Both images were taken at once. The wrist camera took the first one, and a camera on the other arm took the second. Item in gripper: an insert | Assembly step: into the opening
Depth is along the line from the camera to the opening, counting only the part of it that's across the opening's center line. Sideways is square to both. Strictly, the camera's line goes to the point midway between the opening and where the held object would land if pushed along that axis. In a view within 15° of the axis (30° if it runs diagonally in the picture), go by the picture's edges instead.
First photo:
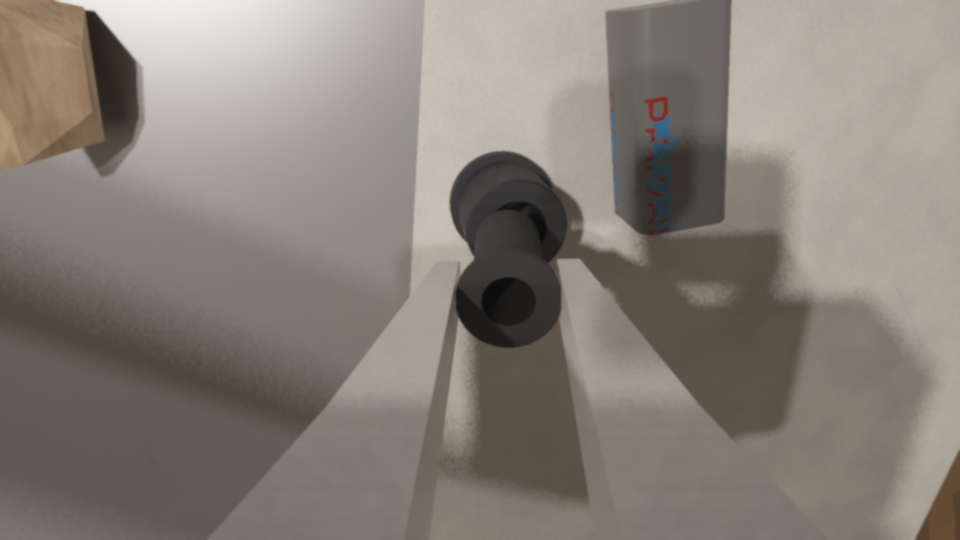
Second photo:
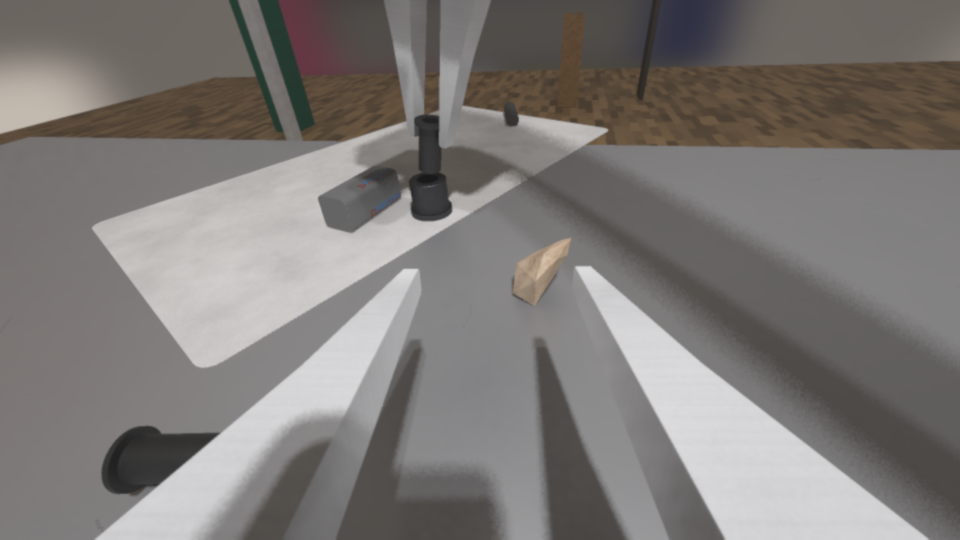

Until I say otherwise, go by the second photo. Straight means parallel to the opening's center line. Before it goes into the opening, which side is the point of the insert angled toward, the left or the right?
It's angled toward the left.
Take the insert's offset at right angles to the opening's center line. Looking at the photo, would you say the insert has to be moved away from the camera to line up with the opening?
Yes
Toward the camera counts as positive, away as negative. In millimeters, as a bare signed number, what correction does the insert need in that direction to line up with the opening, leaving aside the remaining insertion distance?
-3
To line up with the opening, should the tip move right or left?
left
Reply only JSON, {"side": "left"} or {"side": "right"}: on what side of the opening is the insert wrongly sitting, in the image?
{"side": "right"}
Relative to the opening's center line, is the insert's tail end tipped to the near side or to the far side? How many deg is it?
near side, 6.5 degrees
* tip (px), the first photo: (507, 239)
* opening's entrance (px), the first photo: (517, 230)
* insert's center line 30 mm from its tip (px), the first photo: (508, 295)
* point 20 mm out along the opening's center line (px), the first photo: (534, 259)
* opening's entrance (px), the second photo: (427, 178)
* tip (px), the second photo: (429, 168)
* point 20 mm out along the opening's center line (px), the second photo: (423, 150)
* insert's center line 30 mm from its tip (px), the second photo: (430, 124)
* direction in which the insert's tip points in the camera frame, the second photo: [-0.10, 0.75, 0.66]
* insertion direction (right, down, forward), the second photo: [0.05, 0.80, 0.59]
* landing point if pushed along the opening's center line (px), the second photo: (431, 180)
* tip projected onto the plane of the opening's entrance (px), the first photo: (501, 228)
